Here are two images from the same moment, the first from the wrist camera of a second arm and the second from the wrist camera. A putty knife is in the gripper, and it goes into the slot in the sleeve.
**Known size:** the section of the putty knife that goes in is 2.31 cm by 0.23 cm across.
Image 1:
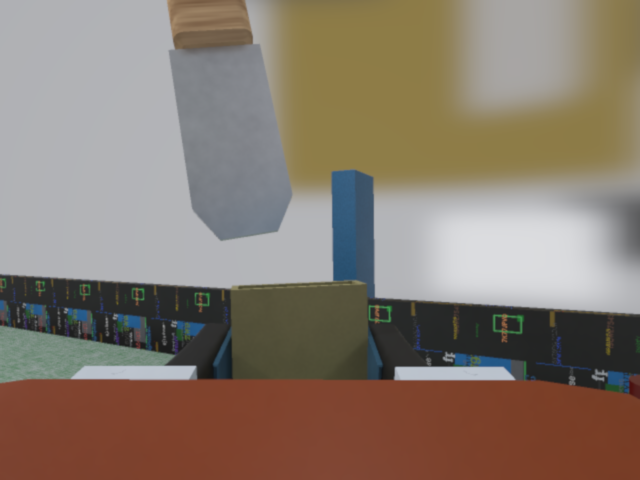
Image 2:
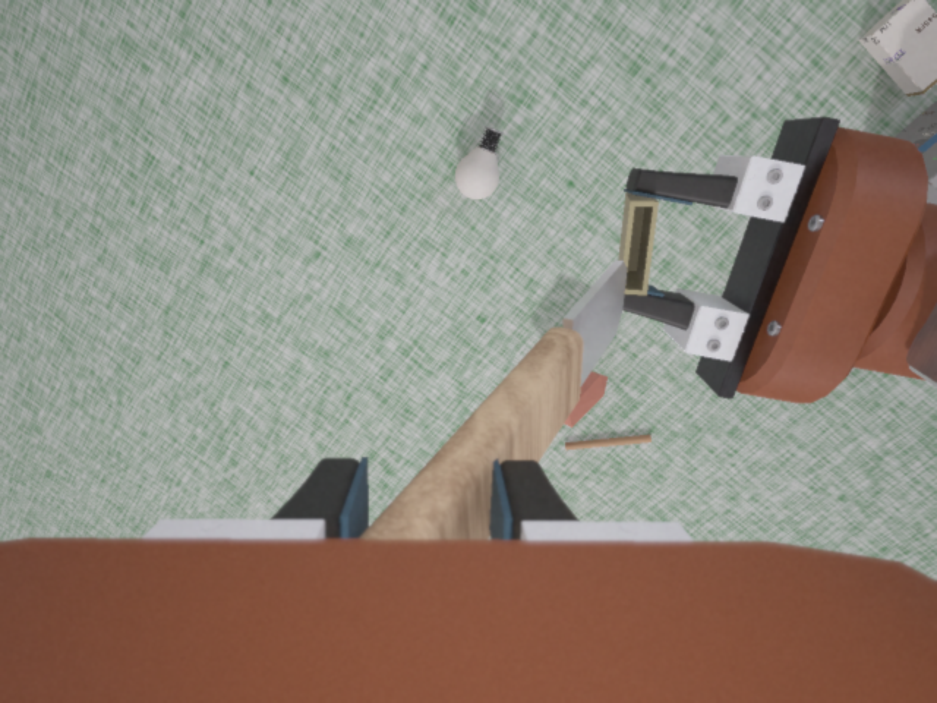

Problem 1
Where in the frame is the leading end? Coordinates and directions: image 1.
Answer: (249, 235)
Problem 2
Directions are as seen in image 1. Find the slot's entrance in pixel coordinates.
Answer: (298, 284)
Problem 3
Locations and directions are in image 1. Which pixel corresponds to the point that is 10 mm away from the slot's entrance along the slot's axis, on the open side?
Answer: (297, 239)
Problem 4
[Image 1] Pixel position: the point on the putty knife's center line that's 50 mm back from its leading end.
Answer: (216, 53)
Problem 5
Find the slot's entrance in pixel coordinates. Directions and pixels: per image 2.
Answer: (638, 249)
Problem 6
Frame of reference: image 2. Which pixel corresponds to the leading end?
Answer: (623, 288)
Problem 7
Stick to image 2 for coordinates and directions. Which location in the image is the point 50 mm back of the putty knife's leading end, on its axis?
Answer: (567, 361)
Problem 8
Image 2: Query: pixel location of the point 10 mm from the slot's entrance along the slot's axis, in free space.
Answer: (640, 254)
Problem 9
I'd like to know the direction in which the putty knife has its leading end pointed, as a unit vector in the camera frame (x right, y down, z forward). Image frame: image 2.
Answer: [0.48, -0.44, 0.76]
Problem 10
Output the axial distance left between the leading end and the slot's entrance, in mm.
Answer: 11.2 mm
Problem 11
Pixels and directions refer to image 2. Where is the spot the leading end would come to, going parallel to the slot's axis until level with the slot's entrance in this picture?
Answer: (621, 280)
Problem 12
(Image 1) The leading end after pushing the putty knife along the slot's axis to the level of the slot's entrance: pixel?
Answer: (250, 284)
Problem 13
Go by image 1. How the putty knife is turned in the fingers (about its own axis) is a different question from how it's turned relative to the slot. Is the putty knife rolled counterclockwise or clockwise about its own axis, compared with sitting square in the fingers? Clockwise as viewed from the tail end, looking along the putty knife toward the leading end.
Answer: Counterclockwise
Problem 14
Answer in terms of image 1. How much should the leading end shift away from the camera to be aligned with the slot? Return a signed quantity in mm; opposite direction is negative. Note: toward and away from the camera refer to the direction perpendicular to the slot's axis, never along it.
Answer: -3.3
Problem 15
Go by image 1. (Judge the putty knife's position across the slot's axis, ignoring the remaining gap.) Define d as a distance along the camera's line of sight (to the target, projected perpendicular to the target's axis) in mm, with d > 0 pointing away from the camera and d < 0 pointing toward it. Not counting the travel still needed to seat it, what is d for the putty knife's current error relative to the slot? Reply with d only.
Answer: 3.3
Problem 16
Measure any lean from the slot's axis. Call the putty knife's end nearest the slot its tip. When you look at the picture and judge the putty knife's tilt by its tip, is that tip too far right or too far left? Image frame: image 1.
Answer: The tip is too far right.
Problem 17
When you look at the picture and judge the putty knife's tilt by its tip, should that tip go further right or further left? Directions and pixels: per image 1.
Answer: The tip should go further left.
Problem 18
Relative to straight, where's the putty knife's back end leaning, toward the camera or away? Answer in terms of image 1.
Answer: It's leaning away from the camera.
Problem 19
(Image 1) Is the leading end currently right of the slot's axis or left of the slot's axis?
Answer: Left
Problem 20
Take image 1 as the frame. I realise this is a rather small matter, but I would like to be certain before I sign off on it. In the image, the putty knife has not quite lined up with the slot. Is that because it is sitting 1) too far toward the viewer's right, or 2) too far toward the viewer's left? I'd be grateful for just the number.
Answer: 2
